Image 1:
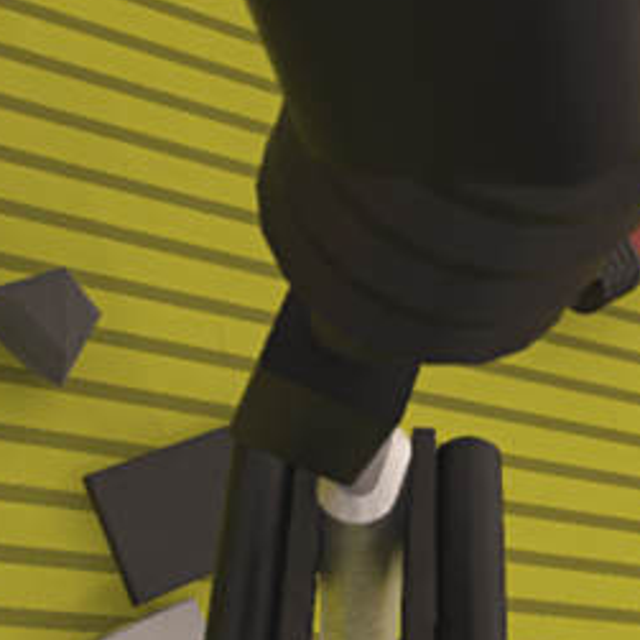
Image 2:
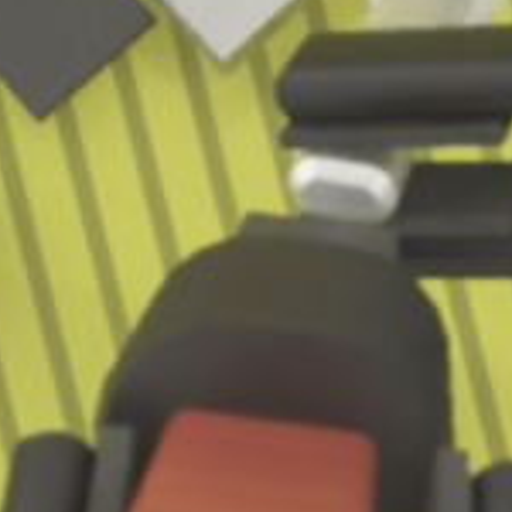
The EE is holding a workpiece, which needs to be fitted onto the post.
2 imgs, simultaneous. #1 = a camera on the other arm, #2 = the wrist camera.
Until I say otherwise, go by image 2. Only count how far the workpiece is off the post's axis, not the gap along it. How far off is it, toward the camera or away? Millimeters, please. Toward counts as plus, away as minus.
-4 mm

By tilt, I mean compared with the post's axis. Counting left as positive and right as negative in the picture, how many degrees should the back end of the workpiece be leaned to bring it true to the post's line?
2°

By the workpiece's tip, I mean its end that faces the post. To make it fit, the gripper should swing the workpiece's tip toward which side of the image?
Right

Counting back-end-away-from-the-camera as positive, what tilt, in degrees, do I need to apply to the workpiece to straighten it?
19 degrees

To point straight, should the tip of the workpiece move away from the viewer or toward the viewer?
toward
